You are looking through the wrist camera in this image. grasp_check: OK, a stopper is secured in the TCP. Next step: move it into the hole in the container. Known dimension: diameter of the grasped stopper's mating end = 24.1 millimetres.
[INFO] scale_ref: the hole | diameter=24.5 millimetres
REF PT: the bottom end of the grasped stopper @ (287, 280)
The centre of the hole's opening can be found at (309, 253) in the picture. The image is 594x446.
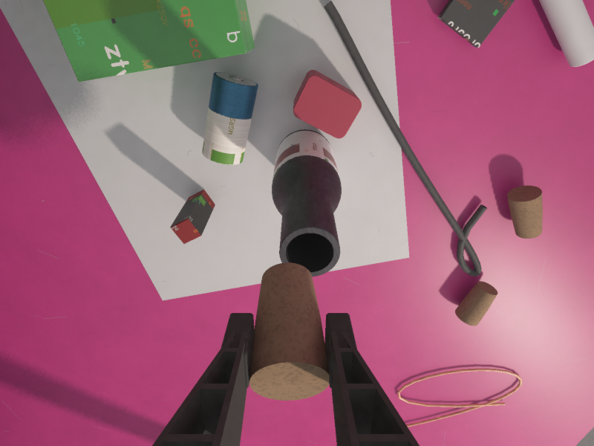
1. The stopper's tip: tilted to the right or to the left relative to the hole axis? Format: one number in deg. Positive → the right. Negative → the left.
-3
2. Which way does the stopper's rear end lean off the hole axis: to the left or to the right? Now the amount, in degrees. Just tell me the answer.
Right, 3°
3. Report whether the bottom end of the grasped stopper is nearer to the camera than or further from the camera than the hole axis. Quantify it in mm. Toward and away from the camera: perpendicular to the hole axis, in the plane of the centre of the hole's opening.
Nearer, 11 mm
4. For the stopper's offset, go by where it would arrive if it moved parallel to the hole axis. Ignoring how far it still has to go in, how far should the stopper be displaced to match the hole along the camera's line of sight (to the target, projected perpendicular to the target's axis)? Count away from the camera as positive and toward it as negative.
+11 mm
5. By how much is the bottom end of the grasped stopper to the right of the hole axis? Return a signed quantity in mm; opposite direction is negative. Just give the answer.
-10
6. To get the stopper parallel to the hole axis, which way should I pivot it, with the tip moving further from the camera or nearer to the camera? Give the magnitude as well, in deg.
Further, 10°
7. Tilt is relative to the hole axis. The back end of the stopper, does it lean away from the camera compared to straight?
Yes
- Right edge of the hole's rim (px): (333, 253)
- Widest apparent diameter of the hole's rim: 48 px
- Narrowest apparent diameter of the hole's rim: 39 px
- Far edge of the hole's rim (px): (309, 272)
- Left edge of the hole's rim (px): (285, 253)
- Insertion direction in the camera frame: [0.01, -0.51, 0.86]
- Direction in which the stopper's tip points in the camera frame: [-0.04, -0.65, 0.76]
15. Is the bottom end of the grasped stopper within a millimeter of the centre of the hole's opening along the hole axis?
No
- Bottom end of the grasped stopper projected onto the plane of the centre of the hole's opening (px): (288, 235)
